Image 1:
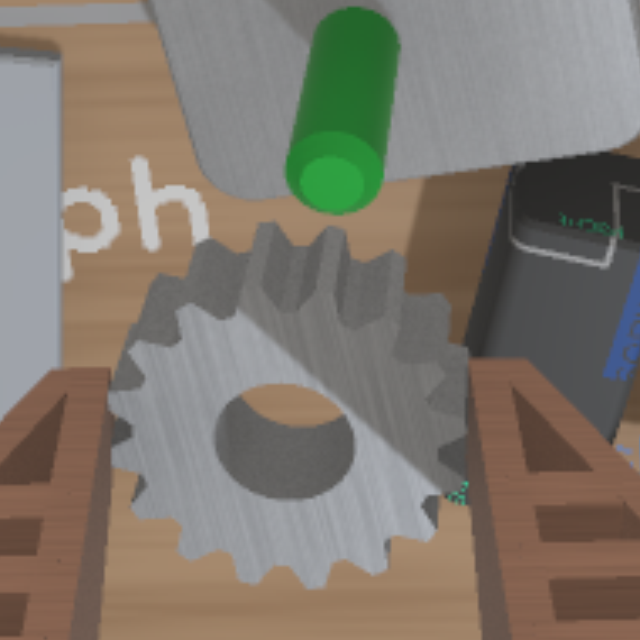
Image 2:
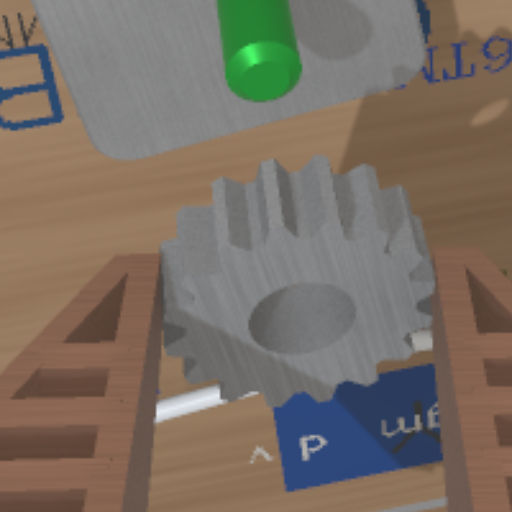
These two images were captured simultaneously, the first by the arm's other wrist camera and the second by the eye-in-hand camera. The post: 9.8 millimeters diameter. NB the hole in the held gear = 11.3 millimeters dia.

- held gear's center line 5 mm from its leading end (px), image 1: (290, 409)
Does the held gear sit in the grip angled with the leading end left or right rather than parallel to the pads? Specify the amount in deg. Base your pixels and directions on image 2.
7° left
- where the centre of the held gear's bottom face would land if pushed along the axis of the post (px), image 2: (265, 85)
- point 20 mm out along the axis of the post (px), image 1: (309, 315)
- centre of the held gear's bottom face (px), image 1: (298, 370)
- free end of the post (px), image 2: (265, 81)
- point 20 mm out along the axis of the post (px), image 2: (283, 193)
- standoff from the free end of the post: 28.0 mm
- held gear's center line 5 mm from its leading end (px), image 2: (297, 287)
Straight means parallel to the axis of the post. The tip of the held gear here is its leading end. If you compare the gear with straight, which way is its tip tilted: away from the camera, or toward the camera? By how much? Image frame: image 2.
Toward the camera, 3 degrees
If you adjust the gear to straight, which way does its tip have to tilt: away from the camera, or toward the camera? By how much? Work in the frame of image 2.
Away from the camera, 3 degrees
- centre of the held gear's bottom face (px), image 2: (291, 250)
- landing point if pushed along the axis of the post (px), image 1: (331, 177)
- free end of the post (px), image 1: (332, 183)
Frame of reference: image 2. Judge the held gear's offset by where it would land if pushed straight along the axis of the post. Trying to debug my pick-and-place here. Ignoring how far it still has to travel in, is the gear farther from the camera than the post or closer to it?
Farther
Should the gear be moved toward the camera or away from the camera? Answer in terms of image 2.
toward the camera
